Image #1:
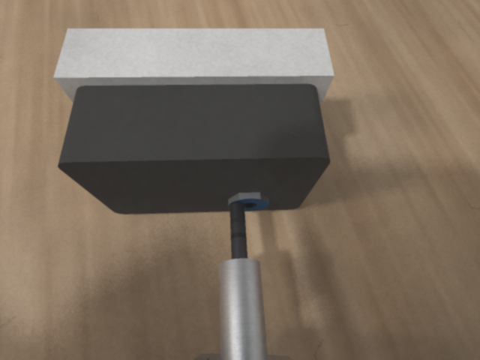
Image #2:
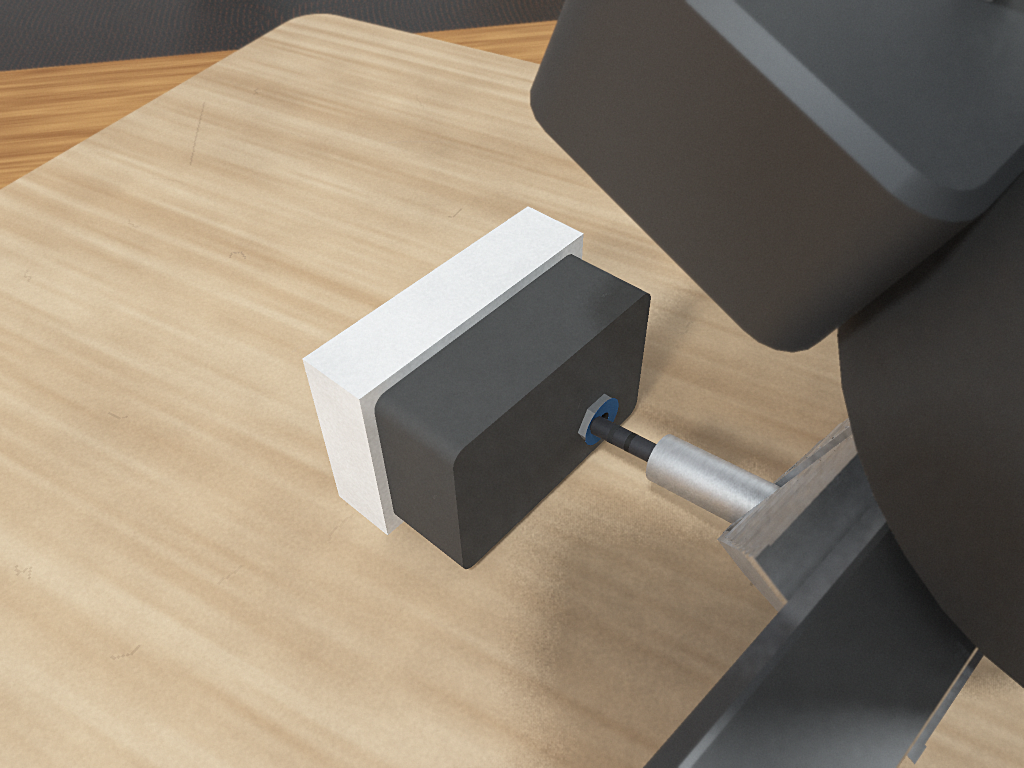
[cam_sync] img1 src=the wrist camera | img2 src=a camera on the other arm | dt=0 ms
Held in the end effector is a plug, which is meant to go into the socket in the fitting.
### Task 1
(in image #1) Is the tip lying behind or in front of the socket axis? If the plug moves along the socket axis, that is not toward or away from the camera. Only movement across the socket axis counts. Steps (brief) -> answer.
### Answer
Image #1: tip at (237, 203), socket at (248, 205)
Image #2: tip at (594, 423), socket at (601, 421)
Let g be the gap along the axis, d the offset away from image #1's camera, and s the offset to the right in image #1
s ≈ -2.8 mm
In image #1 it looks -0.5 mm out along the axis: 0.95 g + 0.31 d + 0.01 s = -0.5
In image #2 it looks 1.1 mm across the axis (down is positive): 0.55 d - 0.83 s = 1.1
Solving: g = 0.2 mm, d = -2.2 mm
Answer: In front
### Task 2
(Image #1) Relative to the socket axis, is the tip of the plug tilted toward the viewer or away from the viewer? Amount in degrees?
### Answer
Away, 7°
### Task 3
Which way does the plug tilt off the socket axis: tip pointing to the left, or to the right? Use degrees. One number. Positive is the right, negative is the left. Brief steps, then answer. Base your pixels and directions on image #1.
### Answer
Tip at (237, 203)
20 mm back along its center line: (241, 294)
If it were straight, that would be at (240, 295)
The difference has a component of 1.3 px to the right
At about 4.89 px/mm, that's 1.3 / 4.89 = 0.3 mm
Its back end leans asin(0.3 / 20) = 1° that way, so its tip points to the left
Answer: -1
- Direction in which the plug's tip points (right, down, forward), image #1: [-0.05, -0.86, 0.52]
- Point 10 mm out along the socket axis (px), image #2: (647, 449)
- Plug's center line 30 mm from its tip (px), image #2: (745, 500)
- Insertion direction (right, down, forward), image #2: [-0.75, -0.47, 0.47]
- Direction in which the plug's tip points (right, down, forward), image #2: [-0.75, -0.38, 0.55]
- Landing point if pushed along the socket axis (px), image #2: (592, 423)
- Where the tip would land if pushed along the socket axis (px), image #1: (236, 202)
